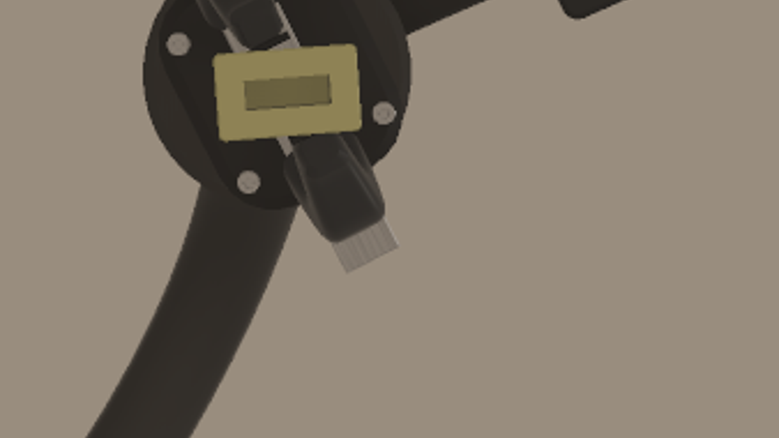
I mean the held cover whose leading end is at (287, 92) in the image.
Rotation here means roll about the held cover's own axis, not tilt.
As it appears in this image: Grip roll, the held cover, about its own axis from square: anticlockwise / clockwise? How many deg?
Clockwise, 22.4°
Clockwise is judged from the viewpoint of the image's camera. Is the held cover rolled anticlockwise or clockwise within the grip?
Clockwise
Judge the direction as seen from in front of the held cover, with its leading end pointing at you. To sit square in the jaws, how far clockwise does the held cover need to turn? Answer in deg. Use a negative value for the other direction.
-22.4
